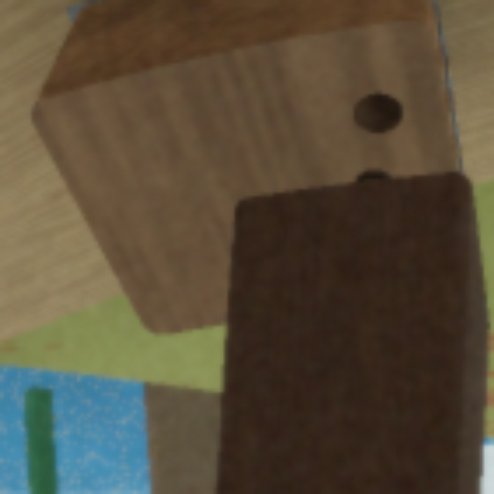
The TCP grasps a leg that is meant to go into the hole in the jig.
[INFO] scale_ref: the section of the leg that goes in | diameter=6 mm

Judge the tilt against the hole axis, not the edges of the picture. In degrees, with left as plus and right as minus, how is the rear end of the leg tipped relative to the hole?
+2°

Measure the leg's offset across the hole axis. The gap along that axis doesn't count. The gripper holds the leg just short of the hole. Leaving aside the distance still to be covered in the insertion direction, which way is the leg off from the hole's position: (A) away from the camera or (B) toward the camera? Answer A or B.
A
